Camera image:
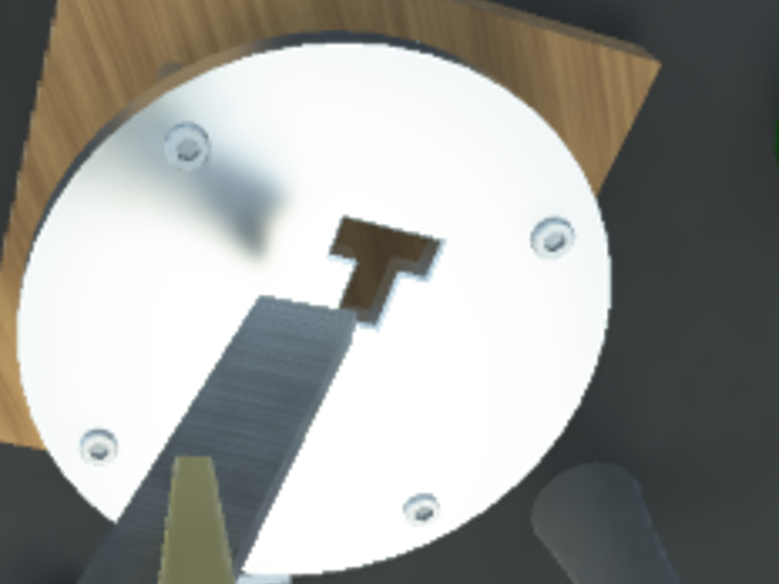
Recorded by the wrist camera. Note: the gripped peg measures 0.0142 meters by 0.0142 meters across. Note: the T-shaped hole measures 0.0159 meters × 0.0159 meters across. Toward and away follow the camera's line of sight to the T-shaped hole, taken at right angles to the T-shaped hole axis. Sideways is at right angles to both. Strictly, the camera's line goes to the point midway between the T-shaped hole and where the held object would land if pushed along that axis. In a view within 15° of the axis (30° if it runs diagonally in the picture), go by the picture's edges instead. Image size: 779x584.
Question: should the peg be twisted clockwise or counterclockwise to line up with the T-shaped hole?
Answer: clockwise

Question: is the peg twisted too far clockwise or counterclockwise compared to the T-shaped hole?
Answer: counterclockwise

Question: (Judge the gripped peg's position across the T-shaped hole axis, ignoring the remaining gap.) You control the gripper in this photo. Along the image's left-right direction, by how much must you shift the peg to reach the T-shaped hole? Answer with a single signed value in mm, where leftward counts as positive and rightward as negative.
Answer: -13.1 mm

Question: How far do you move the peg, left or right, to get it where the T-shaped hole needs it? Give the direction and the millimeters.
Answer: 13.1 mm right

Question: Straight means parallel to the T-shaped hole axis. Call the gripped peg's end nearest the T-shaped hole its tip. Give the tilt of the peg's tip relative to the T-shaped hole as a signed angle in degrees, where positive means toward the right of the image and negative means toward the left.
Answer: +23.2°

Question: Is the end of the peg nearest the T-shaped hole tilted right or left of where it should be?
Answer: right

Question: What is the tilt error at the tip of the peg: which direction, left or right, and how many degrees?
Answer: Right, 23.2°
